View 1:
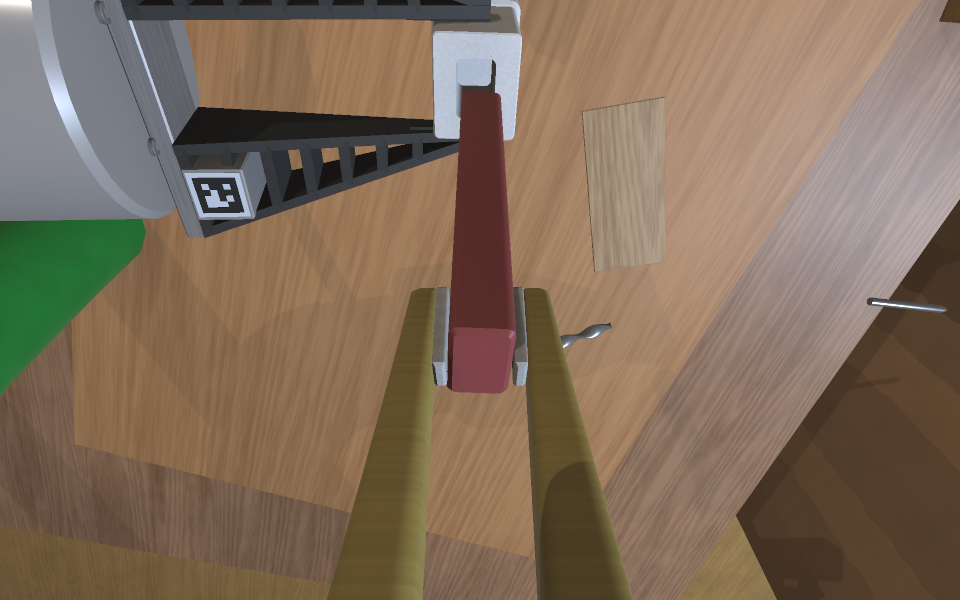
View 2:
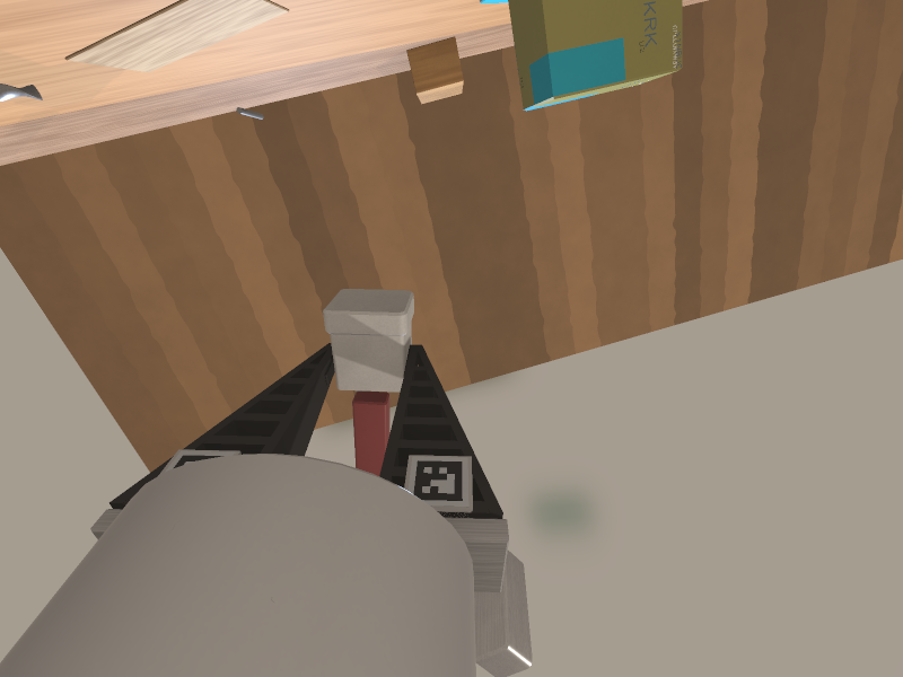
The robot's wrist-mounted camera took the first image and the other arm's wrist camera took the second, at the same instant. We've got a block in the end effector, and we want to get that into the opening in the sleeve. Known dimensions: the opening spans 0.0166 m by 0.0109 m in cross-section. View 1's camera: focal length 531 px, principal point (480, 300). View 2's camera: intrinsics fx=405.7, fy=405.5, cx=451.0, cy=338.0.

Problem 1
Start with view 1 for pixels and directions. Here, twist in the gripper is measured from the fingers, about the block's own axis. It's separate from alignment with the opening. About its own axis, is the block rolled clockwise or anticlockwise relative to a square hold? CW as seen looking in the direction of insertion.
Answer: clockwise
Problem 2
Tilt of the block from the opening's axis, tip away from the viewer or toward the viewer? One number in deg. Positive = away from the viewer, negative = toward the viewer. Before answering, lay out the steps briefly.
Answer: If it were straight, the block would be seen about 24° from end-on
It's seen about 26° from end-on
Its back end leans 26 - 24 = 2° away from the viewer, so its tip points toward the viewer
Final answer: -2
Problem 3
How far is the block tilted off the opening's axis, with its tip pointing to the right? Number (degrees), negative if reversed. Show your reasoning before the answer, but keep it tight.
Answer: Tip at (479, 120)
50 mm back along its center line: (479, 236)
If it were straight, that would be at (483, 227)
The difference has a component of 4.3 px to the left
At about 5.04 px/mm, that's 4.3 / 5.04 = 0.9 mm
Its back end leans asin(0.9 / 50) = 1° that way, so its tip points to the right
Final answer: 1
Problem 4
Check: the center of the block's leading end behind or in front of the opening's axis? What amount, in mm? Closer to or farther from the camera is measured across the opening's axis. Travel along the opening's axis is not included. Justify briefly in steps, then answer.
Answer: View 1: tip at (479, 120), opening at (475, 89)
View 2: tip at (371, 396), opening at (376, 376)
Let g be the gap along the axis, d the offset away from view 1's camera, and s the offset to the right in view 1
s ≈ 0.9 mm
In view 1 it looks 7.5 mm out along the axis: 0.35 g + 0.94 d - 0.01 s = 7.5
In view 2 it looks 8.8 mm out along the axis: 0.85 g - 0.16 d - 0.5 s = 8.8
Solving: g = 11.6 mm, d = 3.7 mm
Final answer: 3.7 mm behind
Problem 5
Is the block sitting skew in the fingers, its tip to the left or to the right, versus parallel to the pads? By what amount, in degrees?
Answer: 0°
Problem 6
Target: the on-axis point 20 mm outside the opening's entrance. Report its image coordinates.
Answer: (476, 120)
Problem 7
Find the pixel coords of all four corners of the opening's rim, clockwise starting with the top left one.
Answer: (456, 58), (496, 59), (493, 119), (455, 118)
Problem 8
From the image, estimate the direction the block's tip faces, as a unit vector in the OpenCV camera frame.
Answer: [0.00, -0.71, 0.71]
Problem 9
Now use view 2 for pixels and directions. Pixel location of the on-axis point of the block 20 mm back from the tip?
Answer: (372, 431)
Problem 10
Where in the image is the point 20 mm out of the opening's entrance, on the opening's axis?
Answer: (379, 413)
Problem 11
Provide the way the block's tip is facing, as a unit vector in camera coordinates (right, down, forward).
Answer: [0.06, -0.90, -0.43]
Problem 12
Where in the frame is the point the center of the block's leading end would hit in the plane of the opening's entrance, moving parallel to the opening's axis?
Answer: (369, 375)
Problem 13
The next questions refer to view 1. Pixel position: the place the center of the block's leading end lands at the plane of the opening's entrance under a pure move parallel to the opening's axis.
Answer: (479, 102)
